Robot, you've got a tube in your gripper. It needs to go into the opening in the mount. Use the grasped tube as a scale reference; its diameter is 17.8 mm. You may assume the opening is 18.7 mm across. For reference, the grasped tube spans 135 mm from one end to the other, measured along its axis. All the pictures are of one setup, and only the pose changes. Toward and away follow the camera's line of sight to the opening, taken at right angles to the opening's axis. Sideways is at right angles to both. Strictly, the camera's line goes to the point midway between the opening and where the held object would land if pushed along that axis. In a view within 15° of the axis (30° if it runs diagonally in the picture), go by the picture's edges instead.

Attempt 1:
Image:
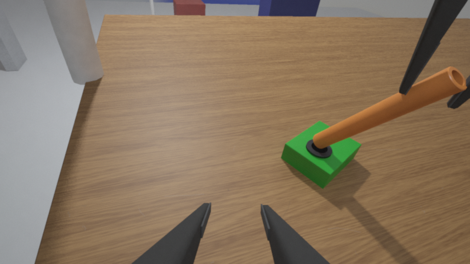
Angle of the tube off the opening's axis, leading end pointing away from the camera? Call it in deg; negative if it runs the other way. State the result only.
16
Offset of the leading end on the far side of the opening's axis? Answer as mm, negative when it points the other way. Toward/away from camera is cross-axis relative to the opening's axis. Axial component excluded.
4
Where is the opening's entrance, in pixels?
[319, 147]
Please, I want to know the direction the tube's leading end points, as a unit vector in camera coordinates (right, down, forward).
[-0.36, 0.34, 0.87]

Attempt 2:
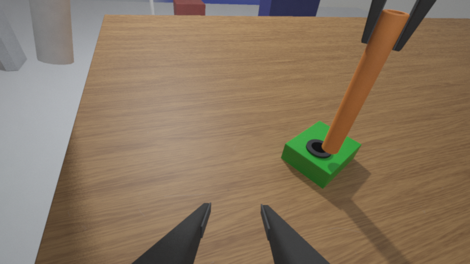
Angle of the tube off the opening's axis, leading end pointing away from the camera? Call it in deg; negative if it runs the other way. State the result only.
0
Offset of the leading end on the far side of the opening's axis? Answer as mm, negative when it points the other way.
-9
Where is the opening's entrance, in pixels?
[319, 147]
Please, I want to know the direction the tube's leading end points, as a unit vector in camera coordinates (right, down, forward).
[-0.09, 0.77, 0.63]

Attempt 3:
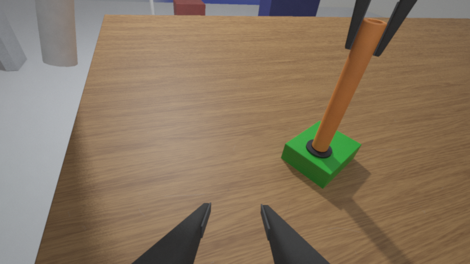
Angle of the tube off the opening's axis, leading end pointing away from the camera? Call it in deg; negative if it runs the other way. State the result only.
0
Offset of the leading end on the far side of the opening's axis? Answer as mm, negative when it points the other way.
0
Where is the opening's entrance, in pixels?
[319, 147]
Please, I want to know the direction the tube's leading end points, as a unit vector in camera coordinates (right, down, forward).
[-0.09, 0.77, 0.63]

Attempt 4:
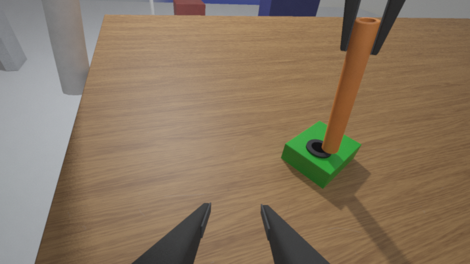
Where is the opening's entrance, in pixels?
[319, 147]
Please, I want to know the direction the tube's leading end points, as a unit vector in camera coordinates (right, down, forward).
[0.05, 0.77, 0.64]

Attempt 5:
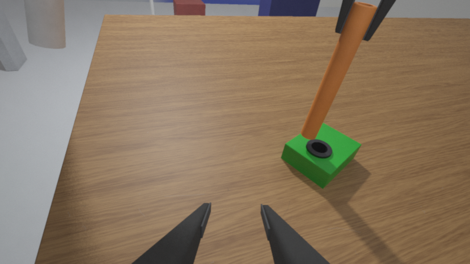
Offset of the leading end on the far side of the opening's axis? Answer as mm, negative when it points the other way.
1
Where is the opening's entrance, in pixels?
[319, 147]
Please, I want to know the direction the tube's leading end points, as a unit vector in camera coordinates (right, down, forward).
[-0.13, 0.76, 0.64]

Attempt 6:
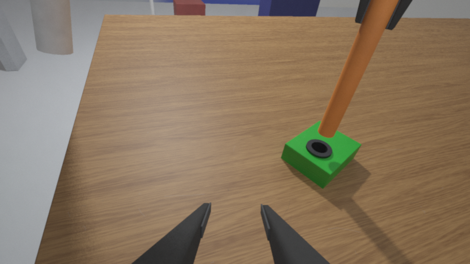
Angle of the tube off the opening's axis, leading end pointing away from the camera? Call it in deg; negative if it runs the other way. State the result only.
0
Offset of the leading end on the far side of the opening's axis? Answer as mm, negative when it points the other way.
0
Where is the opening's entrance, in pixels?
[319, 147]
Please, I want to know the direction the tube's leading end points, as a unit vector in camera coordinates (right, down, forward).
[-0.09, 0.77, 0.63]

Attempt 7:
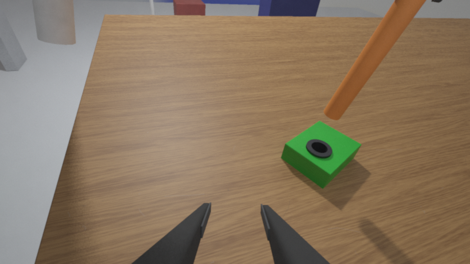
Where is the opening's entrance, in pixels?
[319, 147]
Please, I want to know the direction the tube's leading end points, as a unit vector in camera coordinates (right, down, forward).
[-0.23, 0.70, 0.68]
